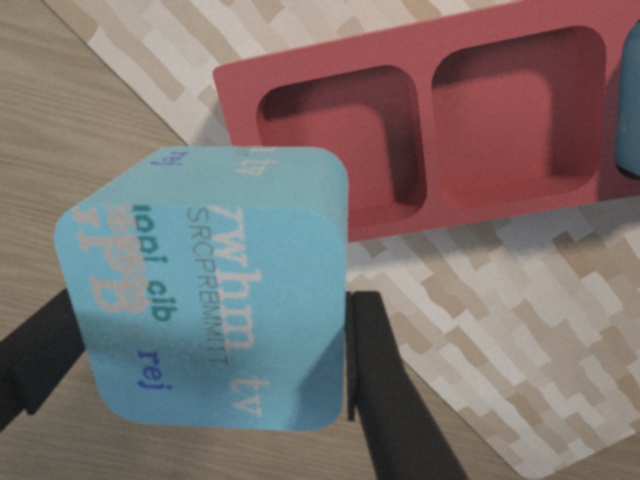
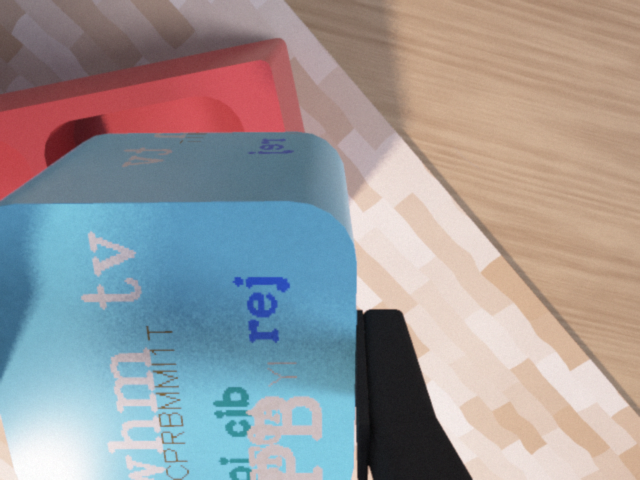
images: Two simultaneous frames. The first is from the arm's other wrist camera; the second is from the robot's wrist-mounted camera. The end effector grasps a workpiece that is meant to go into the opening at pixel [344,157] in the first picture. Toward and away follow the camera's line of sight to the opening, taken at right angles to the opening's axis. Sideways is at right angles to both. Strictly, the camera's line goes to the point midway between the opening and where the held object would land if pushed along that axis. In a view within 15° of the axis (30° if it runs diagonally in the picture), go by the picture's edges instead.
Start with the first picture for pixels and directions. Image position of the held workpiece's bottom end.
(250, 242)
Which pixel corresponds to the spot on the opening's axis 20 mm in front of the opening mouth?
(344, 171)
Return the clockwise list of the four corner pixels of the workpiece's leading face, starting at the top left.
(137, 145), (348, 147), (345, 324), (170, 318)
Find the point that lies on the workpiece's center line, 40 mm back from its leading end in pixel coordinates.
(209, 331)
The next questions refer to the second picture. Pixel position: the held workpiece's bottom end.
(214, 261)
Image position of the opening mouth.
(162, 206)
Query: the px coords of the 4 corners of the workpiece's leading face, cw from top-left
(61, 133), (345, 131), (344, 369), (103, 371)
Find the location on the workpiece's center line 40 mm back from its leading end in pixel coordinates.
(172, 374)
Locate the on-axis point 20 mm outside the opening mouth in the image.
(142, 234)
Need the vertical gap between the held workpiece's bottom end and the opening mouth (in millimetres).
56 mm
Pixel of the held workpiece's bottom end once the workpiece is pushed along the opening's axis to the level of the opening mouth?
(250, 175)
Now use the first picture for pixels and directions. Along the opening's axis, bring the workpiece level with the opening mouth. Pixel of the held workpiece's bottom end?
(274, 182)
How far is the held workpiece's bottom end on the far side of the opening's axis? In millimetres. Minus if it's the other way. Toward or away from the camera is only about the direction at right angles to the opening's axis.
15
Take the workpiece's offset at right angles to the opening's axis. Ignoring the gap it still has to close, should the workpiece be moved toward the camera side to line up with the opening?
Yes
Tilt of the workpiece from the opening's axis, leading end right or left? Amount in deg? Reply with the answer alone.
Right, 2 degrees
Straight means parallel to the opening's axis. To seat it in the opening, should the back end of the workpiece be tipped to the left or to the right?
right
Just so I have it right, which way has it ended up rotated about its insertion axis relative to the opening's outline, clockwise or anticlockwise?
Clockwise
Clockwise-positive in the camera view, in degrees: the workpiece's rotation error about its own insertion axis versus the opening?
11°
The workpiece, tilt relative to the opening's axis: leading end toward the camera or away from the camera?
Toward
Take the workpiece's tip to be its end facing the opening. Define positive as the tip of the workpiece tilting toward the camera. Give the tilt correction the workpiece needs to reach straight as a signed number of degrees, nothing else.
-2
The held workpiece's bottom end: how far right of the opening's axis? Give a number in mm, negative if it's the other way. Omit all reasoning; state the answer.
-24
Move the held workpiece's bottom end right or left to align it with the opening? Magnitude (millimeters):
Right, 24 mm
